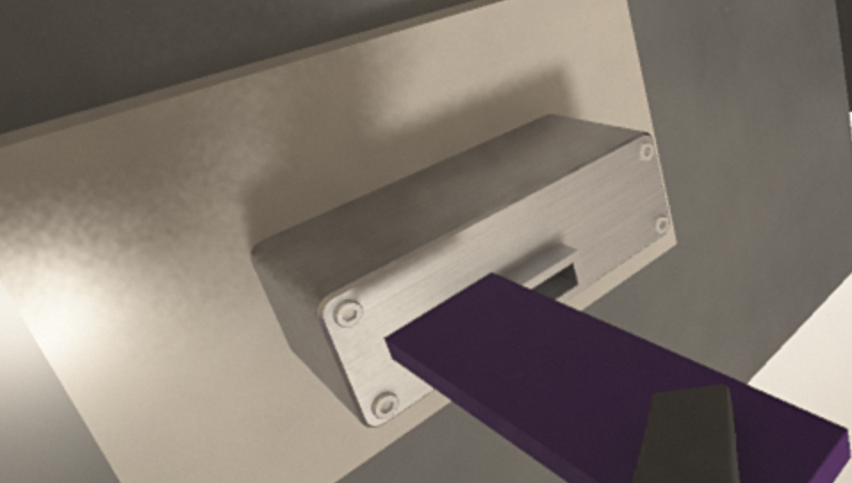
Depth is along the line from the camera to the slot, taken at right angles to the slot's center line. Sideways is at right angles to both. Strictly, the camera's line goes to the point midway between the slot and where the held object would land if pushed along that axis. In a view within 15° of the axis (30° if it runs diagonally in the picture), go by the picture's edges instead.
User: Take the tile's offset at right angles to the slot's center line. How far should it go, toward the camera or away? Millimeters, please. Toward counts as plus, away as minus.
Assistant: -29 mm

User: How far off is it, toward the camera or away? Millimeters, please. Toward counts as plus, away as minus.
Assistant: +29 mm

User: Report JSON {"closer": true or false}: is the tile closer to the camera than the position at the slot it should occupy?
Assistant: {"closer": true}

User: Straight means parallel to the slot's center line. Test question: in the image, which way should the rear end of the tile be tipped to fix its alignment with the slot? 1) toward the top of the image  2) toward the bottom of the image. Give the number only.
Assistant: 2

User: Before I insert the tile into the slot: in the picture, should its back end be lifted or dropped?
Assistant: Dropped

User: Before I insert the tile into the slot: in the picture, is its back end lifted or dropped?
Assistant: Lifted
